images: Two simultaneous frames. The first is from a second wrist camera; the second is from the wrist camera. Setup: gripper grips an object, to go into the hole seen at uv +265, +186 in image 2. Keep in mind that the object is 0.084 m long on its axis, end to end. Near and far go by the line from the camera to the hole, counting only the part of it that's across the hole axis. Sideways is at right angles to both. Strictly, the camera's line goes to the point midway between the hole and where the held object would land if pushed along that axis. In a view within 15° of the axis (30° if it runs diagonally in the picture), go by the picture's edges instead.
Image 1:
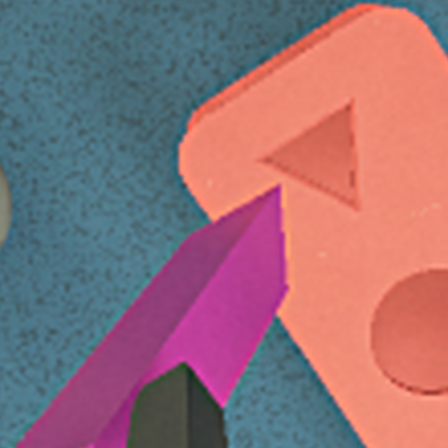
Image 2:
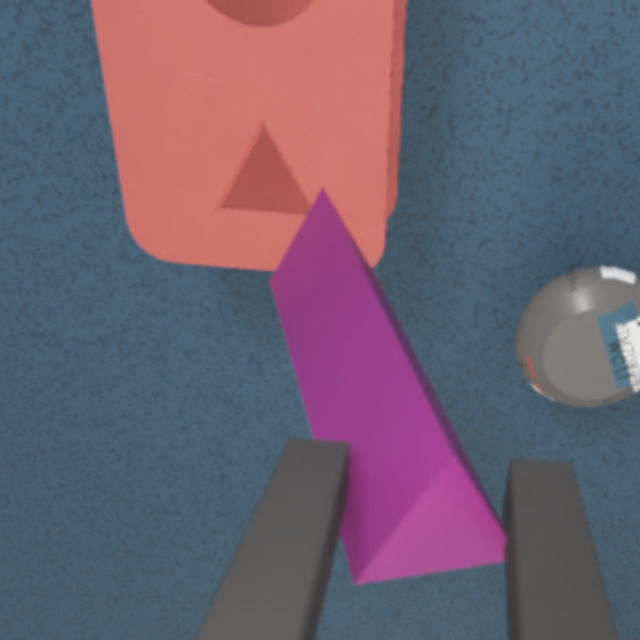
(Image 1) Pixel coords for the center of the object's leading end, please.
[252, 237]

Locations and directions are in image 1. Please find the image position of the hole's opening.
[323, 155]

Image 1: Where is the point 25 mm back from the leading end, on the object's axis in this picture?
[211, 295]

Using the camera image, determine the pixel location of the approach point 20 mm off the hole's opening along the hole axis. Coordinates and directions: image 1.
[330, 172]

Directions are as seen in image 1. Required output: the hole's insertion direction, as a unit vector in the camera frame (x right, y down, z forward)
[0.11, -0.44, 0.89]

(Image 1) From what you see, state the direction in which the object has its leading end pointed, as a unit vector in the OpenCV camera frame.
[0.38, -0.57, 0.73]

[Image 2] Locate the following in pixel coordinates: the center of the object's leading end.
[323, 248]

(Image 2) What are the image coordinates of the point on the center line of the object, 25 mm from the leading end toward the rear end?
[347, 307]

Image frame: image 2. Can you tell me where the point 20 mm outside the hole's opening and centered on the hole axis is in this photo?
[244, 217]

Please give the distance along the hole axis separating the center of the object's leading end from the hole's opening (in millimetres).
32 mm

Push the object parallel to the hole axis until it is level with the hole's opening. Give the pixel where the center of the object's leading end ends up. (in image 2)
[345, 194]

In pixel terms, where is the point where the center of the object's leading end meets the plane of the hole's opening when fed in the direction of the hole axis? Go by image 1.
[250, 200]

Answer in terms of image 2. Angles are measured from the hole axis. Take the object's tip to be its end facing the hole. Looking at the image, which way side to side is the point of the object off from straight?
Left

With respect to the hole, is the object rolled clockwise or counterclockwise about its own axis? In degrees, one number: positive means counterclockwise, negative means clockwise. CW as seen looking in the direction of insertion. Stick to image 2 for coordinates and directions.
-0.1
